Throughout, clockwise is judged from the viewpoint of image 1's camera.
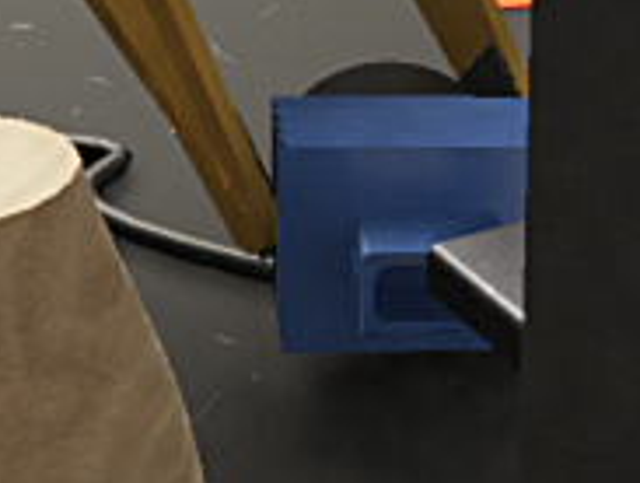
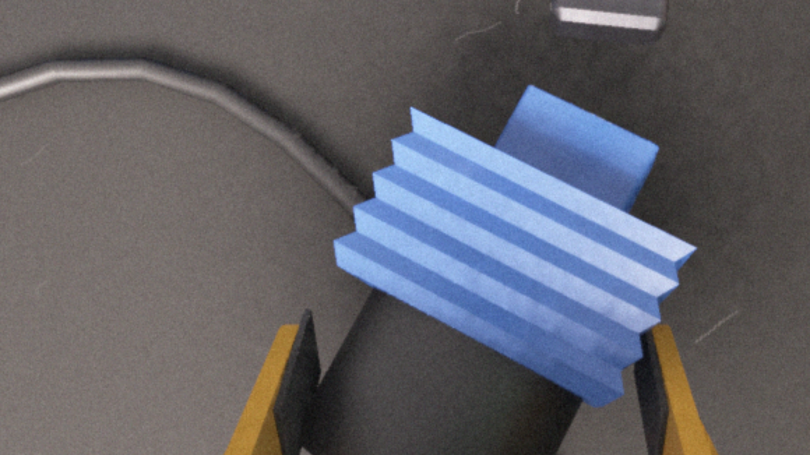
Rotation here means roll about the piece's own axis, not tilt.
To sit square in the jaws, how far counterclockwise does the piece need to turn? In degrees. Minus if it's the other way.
+4.1
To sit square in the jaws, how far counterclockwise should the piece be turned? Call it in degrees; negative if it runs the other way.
+4.1
